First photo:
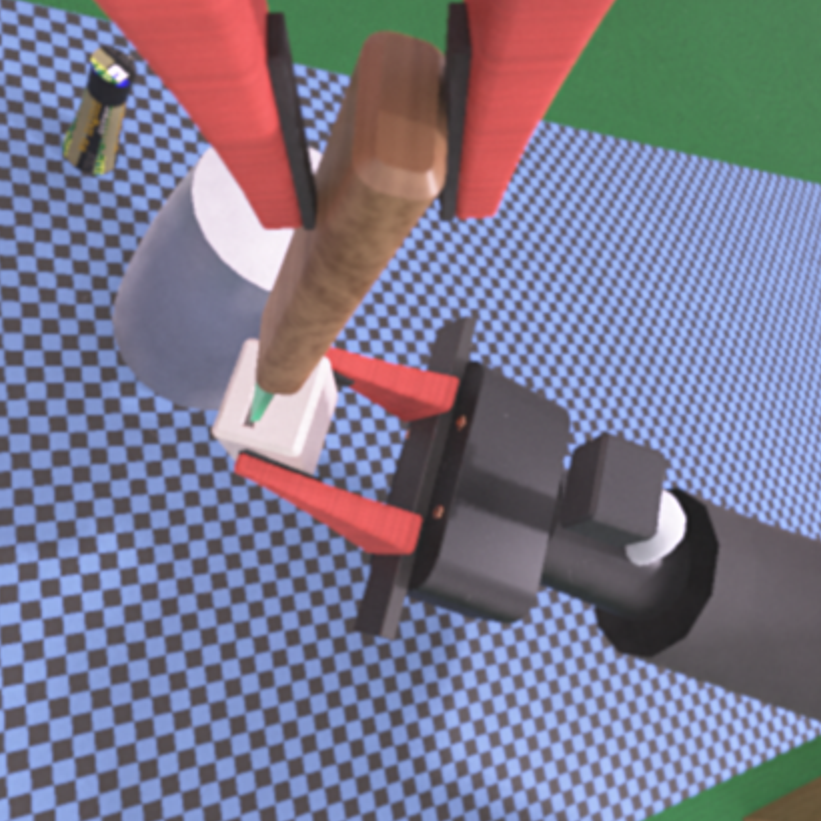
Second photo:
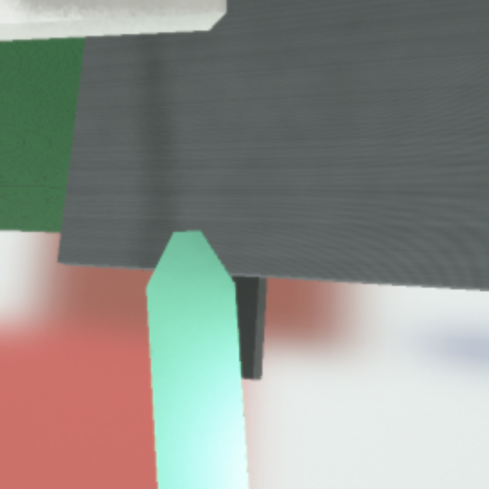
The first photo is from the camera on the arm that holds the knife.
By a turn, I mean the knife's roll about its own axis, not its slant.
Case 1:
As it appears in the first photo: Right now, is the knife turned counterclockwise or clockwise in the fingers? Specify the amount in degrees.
Clockwise, 7.4°

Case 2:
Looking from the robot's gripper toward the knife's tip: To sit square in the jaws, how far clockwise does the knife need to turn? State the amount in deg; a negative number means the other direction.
-7.4

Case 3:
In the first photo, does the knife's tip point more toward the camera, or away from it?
Away
